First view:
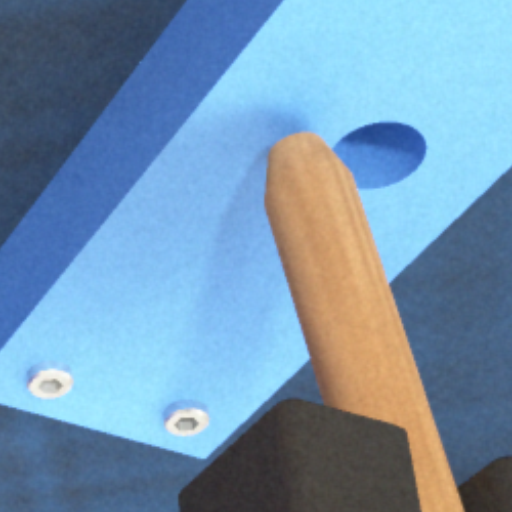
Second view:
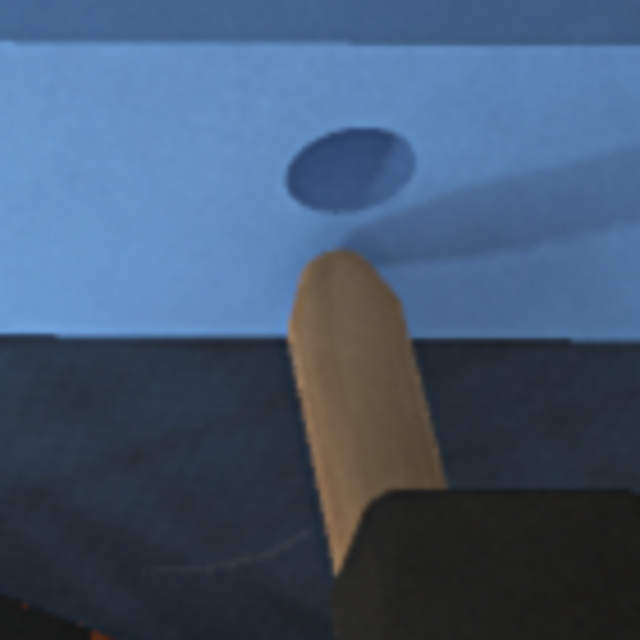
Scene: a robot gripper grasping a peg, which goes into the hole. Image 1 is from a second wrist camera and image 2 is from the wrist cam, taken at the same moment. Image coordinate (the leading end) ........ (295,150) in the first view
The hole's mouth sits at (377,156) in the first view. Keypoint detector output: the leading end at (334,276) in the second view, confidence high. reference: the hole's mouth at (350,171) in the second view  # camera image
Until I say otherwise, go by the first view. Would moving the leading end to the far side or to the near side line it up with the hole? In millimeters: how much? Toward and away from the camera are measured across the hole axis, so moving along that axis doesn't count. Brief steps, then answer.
The first view: leading end at (295,150), hole at (377,156)
The second view: leading end at (334,276), hole at (350,171)
Let g be the gap along the axis, d the offset away from the first view's camera, and s the offset to the right in the first view
s ≈ -5.6 mm
In the first view it looks -1.7 mm out along the axis: 0.74 g + 0.67 d + 0.02 s = -1.7
In the second view it looks 5.8 mm out along the axis: 0.76 g - 0.26 d - 0.59 s = 5.8
Solving: g = 1.8 mm, d = -4.4 mm
Answer: 4.4 mm to the far side
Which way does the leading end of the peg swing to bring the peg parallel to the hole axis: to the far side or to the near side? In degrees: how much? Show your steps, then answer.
Leading end at (295,150)
20 mm back along its center line: (367,378)
If it were straight, that would be at (327,367)
The difference has a component of 20.9 px to the far side
At about 8.63 px/mm, that's 20.9 / 8.63 = 2.4 mm
Its rear end leans asin(2.4 / 20) = 7° that way, so its leading end points to the near side
Answer: 7° to the far side
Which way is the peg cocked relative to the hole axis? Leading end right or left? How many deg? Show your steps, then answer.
Leading end at (295,150)
20 mm back along its center line: (367,378)
If it were straight, that would be at (327,367)
The difference has a component of 36.8 px right
At about 15.22 px/mm, that's 36.8 / 15.22 = 2.4 mm
Its rear end leans asin(2.4 / 20) = 7° that way, so its leading end points left
Answer: 7° left
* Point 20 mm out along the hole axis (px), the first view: (415,369)
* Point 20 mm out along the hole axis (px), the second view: (391,465)
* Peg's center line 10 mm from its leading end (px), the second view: (361,396)
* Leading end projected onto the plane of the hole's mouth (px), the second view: (331,253)
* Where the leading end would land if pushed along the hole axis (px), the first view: (292,133)
